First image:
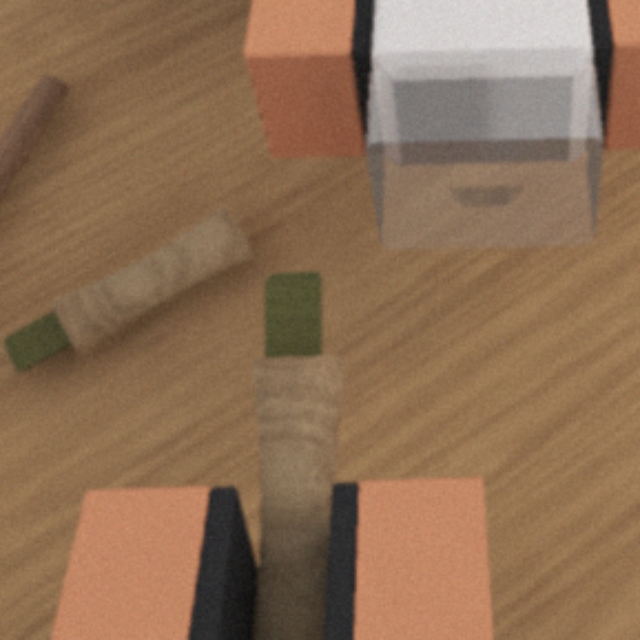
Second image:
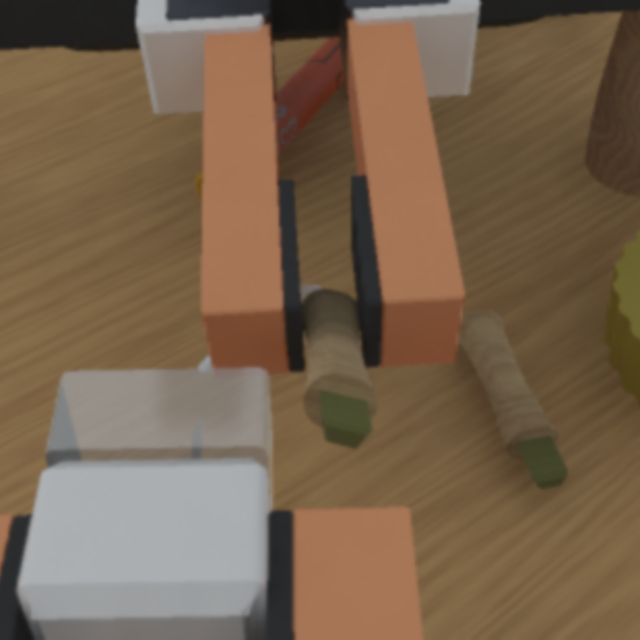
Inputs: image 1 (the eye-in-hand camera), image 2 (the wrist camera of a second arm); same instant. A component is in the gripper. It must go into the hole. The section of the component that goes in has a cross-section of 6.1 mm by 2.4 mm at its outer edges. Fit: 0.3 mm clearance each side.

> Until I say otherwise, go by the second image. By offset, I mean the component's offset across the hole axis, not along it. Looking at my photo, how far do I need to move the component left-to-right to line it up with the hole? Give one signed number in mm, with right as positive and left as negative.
-18.9 mm
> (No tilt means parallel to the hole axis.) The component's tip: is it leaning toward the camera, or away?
toward
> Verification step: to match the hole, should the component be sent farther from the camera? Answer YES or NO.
NO
